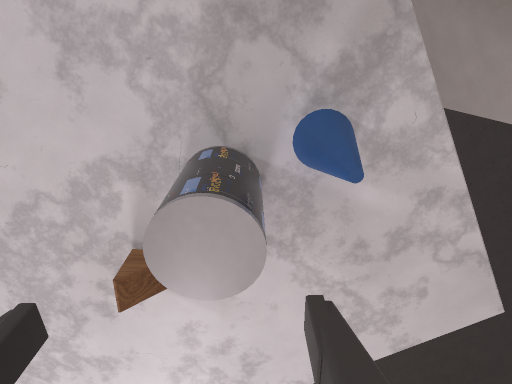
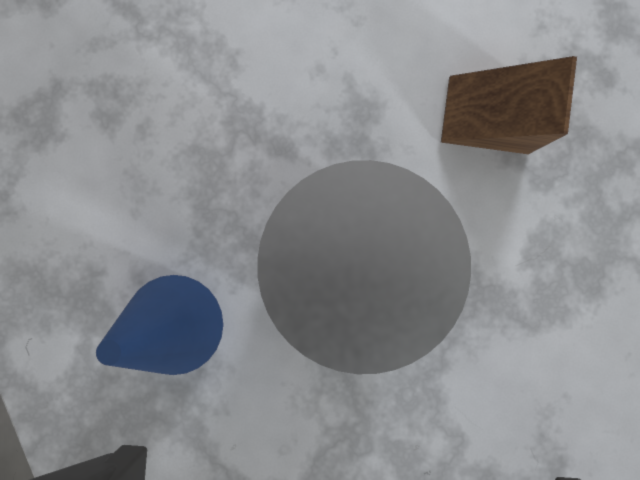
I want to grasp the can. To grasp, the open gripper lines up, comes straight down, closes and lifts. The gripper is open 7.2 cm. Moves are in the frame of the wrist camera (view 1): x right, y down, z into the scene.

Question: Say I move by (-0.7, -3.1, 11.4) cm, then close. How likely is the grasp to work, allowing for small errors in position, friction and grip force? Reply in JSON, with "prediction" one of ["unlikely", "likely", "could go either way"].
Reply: {"prediction": "could go either way"}

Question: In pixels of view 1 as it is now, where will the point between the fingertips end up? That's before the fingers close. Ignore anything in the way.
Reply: (210, 196)

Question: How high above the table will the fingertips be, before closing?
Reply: 8.3 cm
